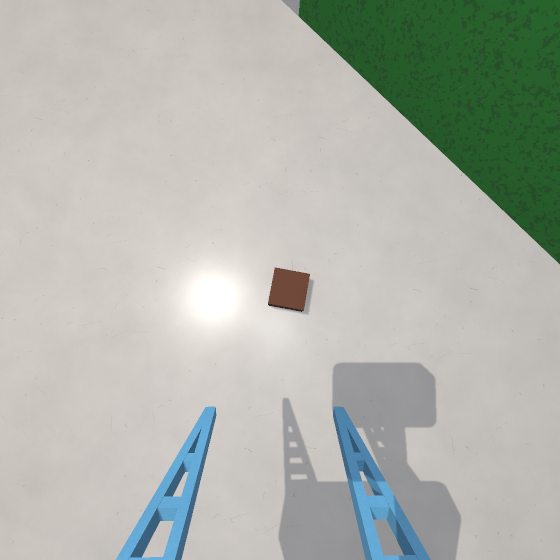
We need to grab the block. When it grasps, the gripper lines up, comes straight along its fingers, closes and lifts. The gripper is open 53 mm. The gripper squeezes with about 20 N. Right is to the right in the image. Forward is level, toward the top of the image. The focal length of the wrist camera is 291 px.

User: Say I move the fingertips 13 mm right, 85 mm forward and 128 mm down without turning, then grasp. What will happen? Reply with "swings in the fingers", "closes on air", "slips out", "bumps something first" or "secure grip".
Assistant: secure grip

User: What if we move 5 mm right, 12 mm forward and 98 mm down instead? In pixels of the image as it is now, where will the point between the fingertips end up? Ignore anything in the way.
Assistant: [281, 362]

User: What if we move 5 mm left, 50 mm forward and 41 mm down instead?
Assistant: [267, 307]

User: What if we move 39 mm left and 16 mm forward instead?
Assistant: [189, 374]

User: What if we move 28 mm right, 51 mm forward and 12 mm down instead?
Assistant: [327, 301]
